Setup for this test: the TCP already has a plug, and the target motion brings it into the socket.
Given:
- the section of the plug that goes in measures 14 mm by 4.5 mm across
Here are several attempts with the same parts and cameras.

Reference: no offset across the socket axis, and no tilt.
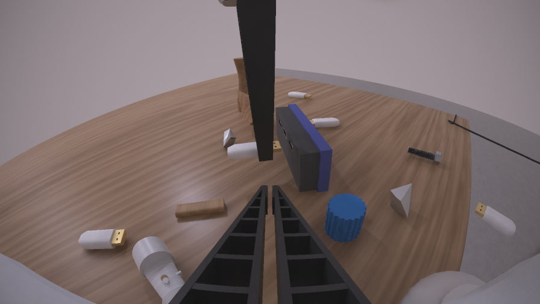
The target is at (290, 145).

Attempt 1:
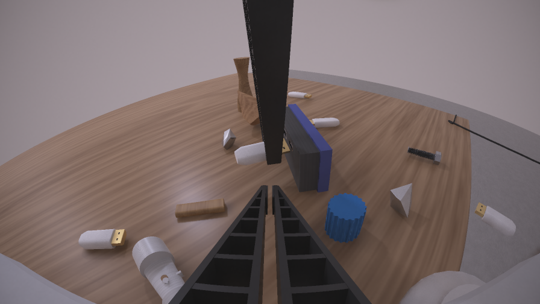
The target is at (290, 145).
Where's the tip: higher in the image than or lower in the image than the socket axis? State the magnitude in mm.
0.0 mm
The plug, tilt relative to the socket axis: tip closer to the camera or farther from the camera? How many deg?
farther, 10.8 degrees
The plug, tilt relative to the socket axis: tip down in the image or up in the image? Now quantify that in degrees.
up, 6.1 degrees
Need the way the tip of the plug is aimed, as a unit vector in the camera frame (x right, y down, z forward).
[0.94, -0.22, 0.27]
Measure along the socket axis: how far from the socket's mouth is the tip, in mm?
3.4 mm

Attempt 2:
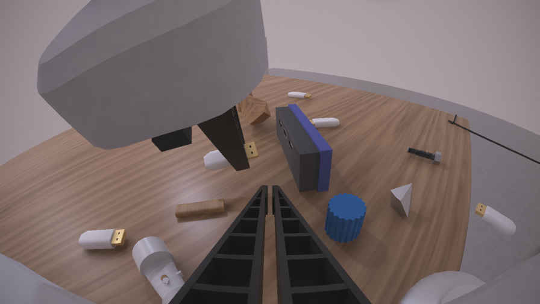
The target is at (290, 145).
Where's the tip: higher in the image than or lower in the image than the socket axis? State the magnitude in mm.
lower, 0.2 mm
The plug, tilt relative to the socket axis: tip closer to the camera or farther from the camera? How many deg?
farther, 1.5 degrees
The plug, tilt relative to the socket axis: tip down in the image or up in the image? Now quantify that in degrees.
up, 7.8 degrees
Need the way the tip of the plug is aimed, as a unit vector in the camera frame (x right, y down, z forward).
[0.96, -0.25, 0.11]
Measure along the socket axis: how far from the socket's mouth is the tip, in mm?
29.6 mm

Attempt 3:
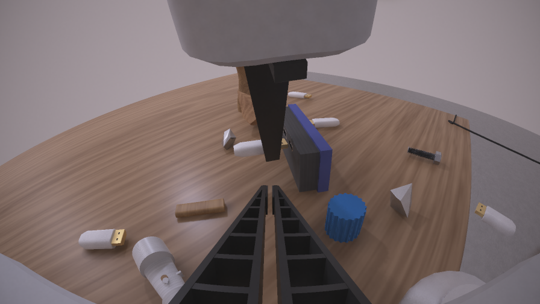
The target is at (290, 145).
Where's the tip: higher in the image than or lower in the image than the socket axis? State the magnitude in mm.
higher, 2.0 mm
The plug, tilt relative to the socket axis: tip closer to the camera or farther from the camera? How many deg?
farther, 1.8 degrees
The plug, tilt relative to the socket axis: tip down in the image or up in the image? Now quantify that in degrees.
up, 1.1 degrees
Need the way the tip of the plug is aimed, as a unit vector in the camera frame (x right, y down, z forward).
[0.98, -0.14, 0.12]
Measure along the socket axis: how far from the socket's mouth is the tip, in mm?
3.8 mm

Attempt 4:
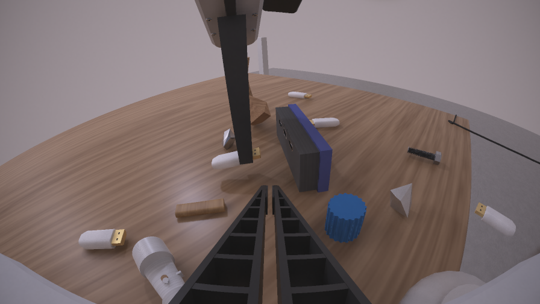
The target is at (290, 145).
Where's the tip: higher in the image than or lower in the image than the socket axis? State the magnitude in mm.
lower, 3.5 mm
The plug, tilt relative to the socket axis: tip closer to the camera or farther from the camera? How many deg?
closer, 7.6 degrees
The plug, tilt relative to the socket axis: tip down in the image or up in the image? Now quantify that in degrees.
up, 6.0 degrees
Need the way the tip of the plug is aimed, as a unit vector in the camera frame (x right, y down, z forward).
[0.97, -0.22, -0.04]
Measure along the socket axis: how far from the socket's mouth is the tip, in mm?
26.1 mm

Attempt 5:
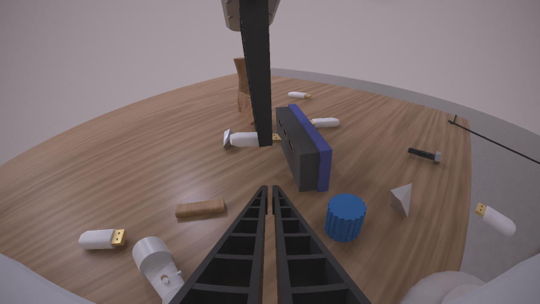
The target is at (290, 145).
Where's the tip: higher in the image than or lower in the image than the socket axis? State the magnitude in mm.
higher, 6.9 mm
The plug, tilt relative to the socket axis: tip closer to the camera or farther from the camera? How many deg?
farther, 11.9 degrees
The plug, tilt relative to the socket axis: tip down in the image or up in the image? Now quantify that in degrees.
down, 5.1 degrees
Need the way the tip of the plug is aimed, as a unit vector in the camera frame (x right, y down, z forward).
[0.95, -0.03, 0.30]
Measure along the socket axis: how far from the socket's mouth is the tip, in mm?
7.2 mm

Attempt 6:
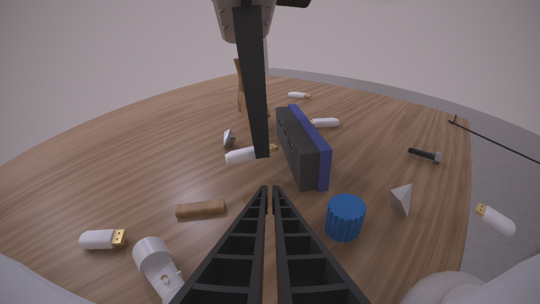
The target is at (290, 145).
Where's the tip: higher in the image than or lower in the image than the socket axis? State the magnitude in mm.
lower, 0.3 mm
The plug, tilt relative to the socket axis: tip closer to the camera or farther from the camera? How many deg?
farther, 11.6 degrees
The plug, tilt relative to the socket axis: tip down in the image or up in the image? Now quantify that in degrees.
up, 6.1 degrees
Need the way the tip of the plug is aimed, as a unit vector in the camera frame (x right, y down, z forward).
[0.93, -0.22, 0.29]
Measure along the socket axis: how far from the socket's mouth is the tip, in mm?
12.3 mm

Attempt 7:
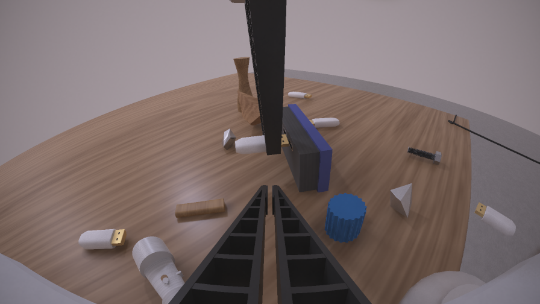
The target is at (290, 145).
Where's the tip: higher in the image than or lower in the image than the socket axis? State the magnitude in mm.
higher, 4.2 mm
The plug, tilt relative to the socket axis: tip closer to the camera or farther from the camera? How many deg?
0.0 degrees
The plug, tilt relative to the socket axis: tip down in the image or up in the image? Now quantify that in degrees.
0.0 degrees
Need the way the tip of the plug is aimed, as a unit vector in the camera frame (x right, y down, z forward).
[0.99, -0.12, 0.09]
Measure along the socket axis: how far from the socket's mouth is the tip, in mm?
2.3 mm
